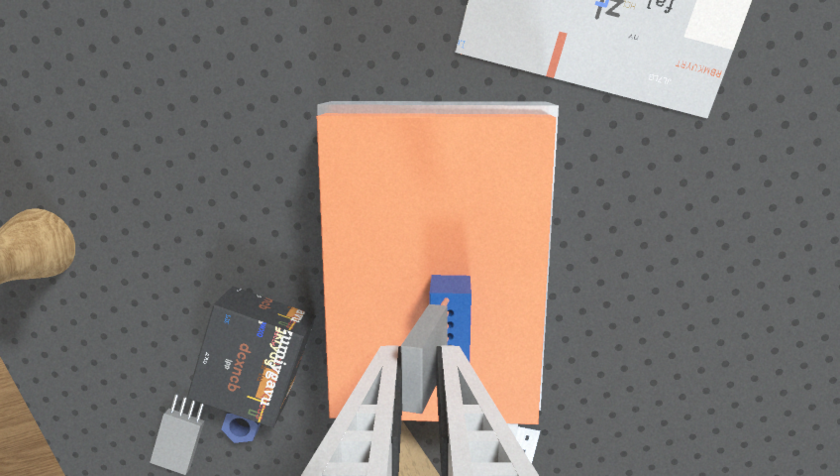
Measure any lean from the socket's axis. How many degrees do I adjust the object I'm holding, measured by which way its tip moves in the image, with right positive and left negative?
-11.8°

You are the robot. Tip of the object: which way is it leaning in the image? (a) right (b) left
a

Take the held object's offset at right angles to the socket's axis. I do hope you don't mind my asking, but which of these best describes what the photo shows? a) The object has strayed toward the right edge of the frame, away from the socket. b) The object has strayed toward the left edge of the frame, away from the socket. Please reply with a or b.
b

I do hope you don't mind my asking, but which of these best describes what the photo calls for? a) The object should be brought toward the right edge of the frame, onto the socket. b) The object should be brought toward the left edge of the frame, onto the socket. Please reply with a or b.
a

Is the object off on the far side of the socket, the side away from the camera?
No

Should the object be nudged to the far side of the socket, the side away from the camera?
Yes
